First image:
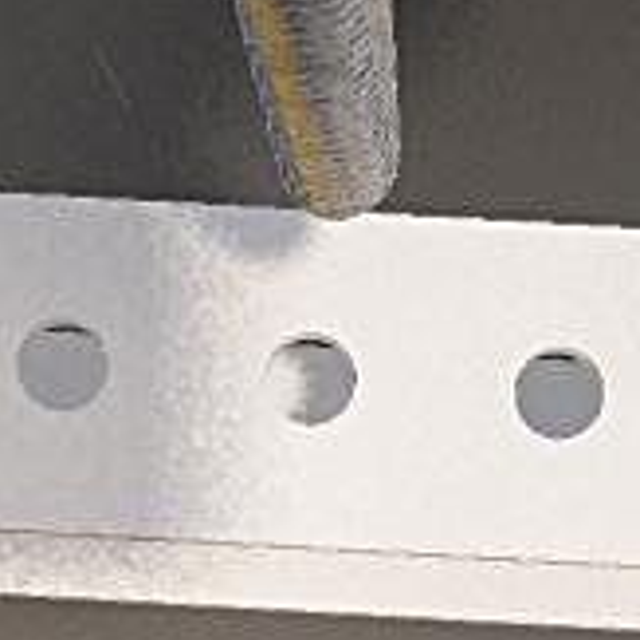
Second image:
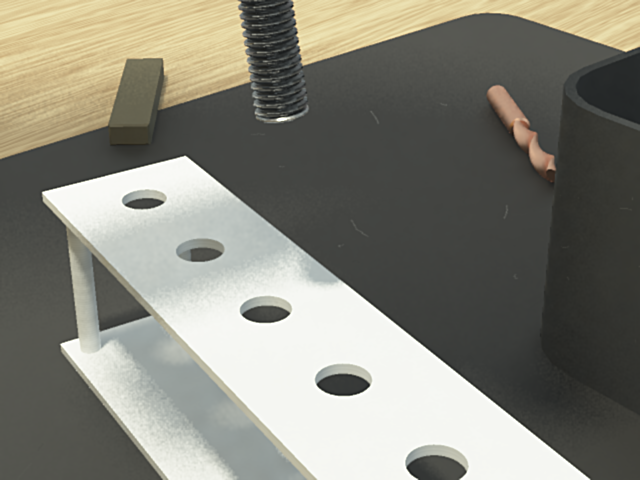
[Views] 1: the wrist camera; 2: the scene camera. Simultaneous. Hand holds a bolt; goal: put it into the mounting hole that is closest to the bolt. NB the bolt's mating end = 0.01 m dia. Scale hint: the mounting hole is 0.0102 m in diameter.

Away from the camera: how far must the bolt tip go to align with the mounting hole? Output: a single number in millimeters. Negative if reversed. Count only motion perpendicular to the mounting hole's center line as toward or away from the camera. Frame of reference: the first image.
-4.4

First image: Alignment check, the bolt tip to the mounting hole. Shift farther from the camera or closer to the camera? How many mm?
closer, 4.4 mm

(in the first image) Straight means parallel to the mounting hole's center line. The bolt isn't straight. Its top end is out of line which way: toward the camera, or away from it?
toward

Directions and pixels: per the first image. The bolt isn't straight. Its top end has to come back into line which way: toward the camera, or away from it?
away
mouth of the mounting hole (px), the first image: [310, 378]
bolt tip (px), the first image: [340, 160]
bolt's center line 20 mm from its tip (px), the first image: [319, 35]
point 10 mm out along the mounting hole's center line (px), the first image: [315, 346]
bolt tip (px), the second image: [282, 114]
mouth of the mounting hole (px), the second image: [265, 309]
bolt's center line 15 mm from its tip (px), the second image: [270, 33]
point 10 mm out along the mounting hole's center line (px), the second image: [264, 264]
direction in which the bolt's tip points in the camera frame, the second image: [0.13, 0.90, 0.41]
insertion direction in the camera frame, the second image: [0.00, 0.88, 0.48]
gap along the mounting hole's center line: 39.8 mm
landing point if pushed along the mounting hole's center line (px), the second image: [286, 303]
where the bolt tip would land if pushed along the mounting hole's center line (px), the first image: [316, 338]
